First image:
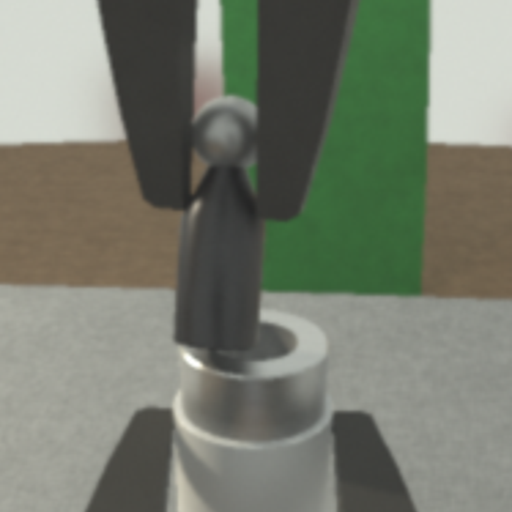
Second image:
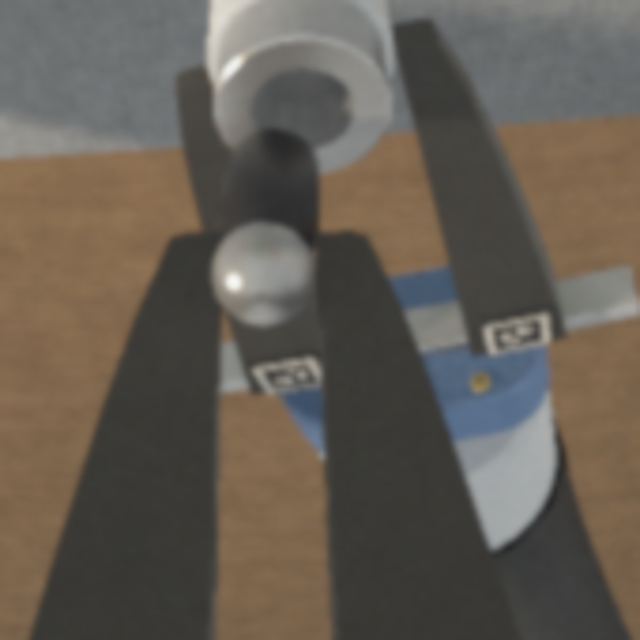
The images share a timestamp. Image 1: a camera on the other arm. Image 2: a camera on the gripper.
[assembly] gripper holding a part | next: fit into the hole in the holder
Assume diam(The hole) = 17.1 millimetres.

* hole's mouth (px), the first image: (254, 340)
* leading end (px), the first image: (215, 344)
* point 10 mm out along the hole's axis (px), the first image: (255, 292)
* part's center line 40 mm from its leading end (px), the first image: (230, 125)
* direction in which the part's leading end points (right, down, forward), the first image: [-0.07, 0.99, 0.09]
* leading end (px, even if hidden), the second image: (274, 171)
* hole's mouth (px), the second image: (302, 110)
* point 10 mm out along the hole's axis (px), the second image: (304, 150)
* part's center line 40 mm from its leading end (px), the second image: (262, 279)
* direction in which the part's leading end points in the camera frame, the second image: [0.04, -0.29, 0.96]
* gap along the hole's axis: 3.3 mm
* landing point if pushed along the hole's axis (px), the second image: (274, 158)
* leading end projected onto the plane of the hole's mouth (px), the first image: (215, 361)

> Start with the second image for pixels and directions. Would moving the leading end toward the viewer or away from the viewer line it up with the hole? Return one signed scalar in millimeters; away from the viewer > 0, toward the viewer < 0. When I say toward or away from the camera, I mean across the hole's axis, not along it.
-10.1

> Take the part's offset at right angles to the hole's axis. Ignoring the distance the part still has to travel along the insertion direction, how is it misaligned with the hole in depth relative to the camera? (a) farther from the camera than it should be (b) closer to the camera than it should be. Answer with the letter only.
a

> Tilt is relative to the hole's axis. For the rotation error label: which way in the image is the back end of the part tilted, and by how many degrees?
Left, 2°

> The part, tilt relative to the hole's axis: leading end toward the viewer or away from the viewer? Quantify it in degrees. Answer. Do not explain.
away, 20°

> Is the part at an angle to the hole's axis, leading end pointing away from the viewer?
yes

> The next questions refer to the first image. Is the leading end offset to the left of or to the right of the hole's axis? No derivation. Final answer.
left

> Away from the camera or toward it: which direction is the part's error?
Toward the camera.

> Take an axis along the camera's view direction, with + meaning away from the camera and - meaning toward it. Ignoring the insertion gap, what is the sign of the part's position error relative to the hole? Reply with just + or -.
-
